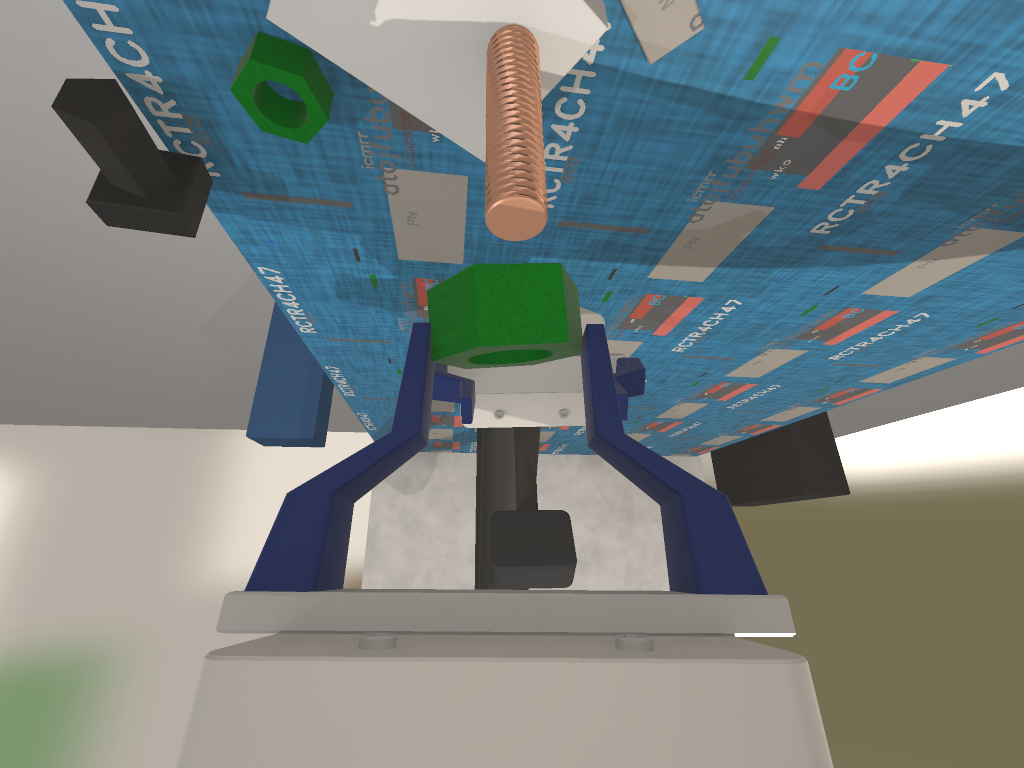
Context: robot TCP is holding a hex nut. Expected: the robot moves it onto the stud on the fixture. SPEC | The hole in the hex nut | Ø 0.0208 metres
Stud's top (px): (516, 221)
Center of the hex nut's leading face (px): (504, 288)
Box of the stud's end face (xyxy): [487, 199, 545, 241]
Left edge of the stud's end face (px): (487, 222)
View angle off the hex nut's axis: 72°
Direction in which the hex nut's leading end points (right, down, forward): [-0.08, -0.99, 0.10]
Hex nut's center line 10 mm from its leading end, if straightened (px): (505, 324)
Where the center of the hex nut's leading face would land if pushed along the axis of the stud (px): (503, 176)

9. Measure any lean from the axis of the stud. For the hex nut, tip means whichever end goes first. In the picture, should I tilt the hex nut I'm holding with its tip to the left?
No

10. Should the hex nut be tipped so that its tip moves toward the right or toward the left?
Its tip should move toward the right.

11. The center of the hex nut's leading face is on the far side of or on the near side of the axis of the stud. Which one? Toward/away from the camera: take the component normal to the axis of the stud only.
Near side

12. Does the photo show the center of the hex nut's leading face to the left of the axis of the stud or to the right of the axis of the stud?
Left

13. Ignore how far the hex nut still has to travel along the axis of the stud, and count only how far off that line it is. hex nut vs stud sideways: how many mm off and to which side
3.4 mm, left

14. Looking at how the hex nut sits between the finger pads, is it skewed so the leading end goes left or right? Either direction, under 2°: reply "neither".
Left

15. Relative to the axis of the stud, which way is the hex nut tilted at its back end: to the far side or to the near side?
Far side

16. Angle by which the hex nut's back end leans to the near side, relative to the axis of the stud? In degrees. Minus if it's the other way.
-15
